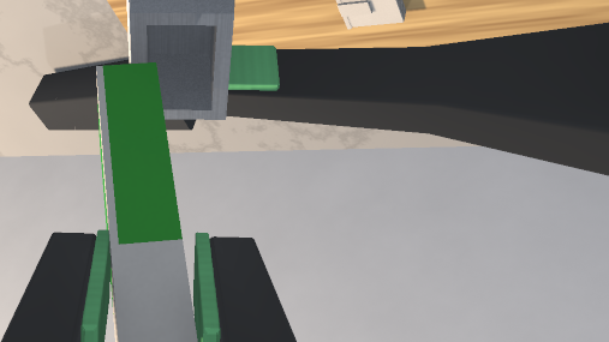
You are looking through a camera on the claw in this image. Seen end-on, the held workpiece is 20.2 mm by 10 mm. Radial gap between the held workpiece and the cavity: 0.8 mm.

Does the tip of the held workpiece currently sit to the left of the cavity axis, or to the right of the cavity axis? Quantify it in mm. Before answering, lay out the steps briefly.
Tip at (126, 101), cavity at (180, 69)
Gap along the axis ≈ 4.8 mm
Pushed straight in, it lands at (127, 80)
Its miss has a component of 53.0 px to the left
Scale that way ≈ 5.68 px/mm
Offset = 53.0 / 5.68 = 9.3 mm
So: left, 9.3 mm

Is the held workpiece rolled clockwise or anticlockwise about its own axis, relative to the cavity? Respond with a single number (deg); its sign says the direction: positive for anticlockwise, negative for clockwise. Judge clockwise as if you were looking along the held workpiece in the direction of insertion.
-1

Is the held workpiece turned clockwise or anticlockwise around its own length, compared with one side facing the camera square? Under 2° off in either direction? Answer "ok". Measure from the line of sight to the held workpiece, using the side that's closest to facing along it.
clockwise

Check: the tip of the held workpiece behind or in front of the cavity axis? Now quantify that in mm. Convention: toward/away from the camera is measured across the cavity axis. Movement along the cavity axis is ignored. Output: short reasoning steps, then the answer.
Tip at (126, 101), cavity at (180, 69)
Gap along the axis ≈ 4.8 mm
Pushed straight in, it lands at (127, 80)
Its miss has a component of 12.4 px away from the viewer
Scale that way ≈ 3.8 px/mm
Offset = 12.4 / 3.8 = 3.3 mm
So: behind, 3.3 mm

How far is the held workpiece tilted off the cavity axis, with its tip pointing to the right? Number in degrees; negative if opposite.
-7

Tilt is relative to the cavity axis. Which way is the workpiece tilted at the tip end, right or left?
Left

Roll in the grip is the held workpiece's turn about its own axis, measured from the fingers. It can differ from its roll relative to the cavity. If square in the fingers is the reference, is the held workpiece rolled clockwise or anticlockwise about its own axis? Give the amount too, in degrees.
0°

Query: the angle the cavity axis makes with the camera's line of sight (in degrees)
48°

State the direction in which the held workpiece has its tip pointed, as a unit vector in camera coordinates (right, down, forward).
[-0.10, -0.70, 0.70]

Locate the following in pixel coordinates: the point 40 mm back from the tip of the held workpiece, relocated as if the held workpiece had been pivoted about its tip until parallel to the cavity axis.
(114, 317)
